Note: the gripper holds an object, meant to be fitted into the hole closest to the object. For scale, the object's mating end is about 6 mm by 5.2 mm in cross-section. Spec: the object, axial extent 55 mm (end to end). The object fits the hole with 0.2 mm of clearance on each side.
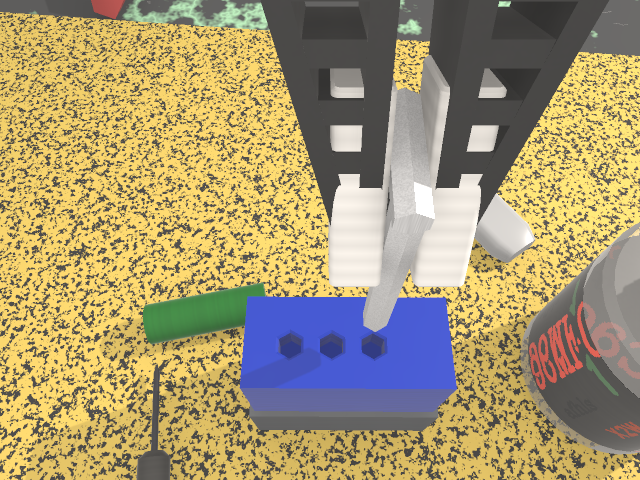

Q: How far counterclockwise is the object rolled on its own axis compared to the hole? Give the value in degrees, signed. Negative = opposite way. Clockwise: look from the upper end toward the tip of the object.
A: 0
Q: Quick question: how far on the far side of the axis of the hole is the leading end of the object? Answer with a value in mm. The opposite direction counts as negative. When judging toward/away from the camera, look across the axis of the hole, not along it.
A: 2.3
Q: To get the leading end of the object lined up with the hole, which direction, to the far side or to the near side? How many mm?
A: Near side, 2.3 mm
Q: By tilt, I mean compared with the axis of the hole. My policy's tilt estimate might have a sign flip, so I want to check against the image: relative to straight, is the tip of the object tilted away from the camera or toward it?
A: The tip is tilted away from the camera.
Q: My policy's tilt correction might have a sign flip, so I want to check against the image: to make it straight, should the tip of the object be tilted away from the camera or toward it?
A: The tip should be tilted toward the camera.
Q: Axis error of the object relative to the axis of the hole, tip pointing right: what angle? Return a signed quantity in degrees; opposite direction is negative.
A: -1
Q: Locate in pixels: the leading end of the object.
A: (374, 319)
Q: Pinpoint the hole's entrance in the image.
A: (373, 345)
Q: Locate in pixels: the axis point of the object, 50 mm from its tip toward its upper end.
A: (409, 211)
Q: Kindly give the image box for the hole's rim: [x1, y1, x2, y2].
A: [361, 333, 385, 357]
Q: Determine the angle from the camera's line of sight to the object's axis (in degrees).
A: 18 degrees
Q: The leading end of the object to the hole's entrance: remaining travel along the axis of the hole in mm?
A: 11.1 mm
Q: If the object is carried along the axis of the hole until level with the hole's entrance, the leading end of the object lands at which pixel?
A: (370, 335)
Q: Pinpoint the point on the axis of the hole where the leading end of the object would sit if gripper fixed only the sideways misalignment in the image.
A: (377, 330)
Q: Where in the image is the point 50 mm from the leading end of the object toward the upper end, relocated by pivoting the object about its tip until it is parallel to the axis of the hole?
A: (406, 197)
